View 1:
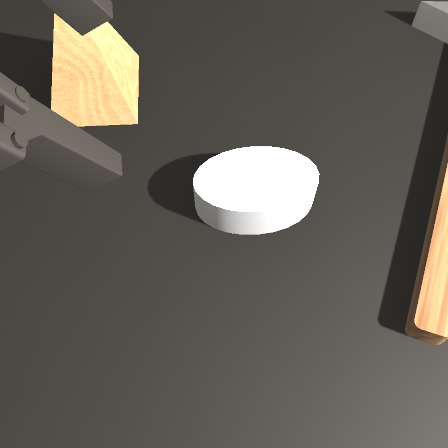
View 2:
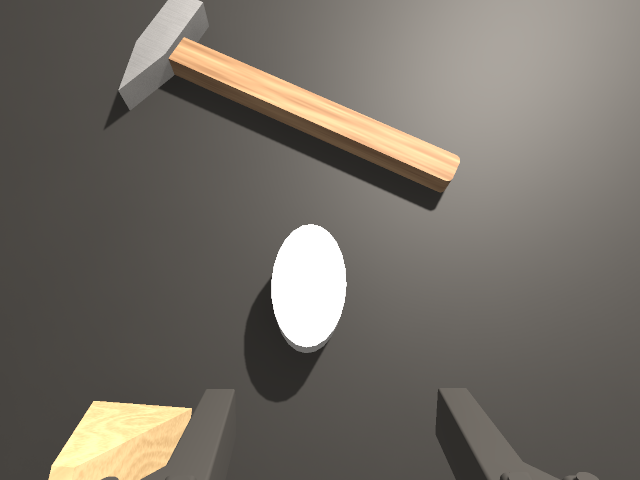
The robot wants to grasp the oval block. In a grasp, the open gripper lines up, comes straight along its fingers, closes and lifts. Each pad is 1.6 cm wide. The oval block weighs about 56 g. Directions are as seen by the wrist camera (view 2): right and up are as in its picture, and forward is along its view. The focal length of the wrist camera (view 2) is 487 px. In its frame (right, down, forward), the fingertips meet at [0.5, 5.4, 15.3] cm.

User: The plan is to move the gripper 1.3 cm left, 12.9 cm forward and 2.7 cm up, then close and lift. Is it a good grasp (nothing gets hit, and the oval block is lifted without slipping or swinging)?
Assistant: Yes
